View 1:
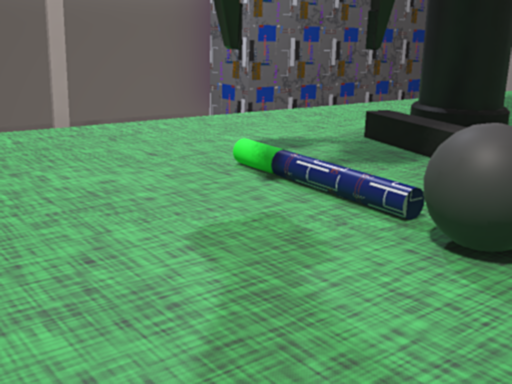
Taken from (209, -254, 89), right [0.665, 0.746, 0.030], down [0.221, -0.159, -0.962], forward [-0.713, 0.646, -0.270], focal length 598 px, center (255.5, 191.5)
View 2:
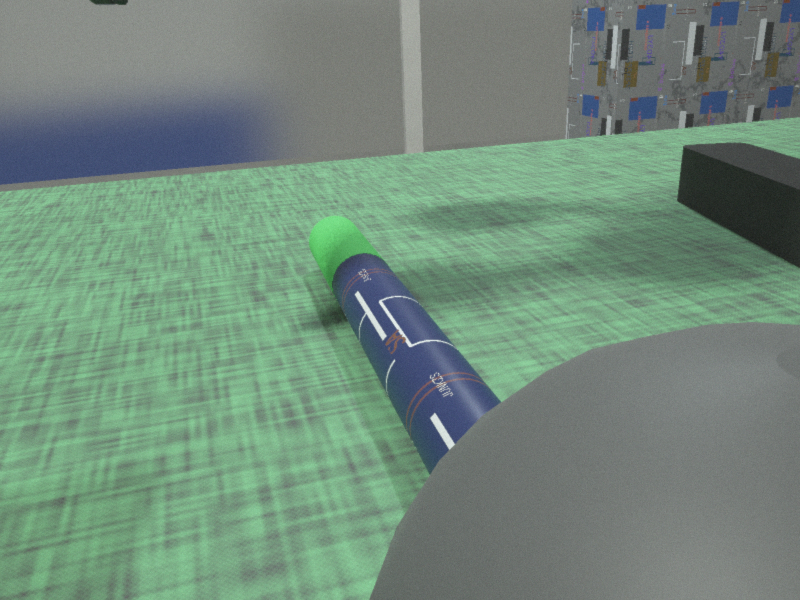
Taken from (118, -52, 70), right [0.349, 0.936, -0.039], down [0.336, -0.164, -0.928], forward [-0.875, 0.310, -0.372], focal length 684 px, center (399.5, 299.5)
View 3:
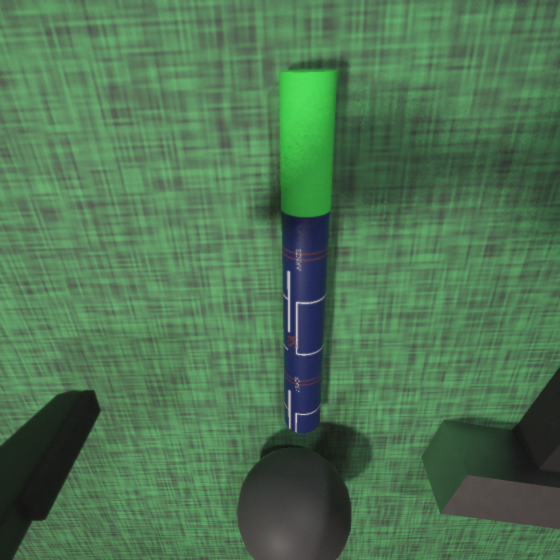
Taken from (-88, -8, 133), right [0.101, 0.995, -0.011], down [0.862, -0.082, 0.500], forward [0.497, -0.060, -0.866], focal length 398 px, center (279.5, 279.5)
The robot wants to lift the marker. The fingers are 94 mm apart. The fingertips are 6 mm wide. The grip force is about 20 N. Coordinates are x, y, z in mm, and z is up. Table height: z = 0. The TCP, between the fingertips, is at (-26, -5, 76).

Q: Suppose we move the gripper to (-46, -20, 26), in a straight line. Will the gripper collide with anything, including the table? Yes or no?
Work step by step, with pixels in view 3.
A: Path of the gripper's tip: (330, 402) to (257, 224)
Height above the table: 76 mm to 26 mm
Nothing is in the way.
Answer: No
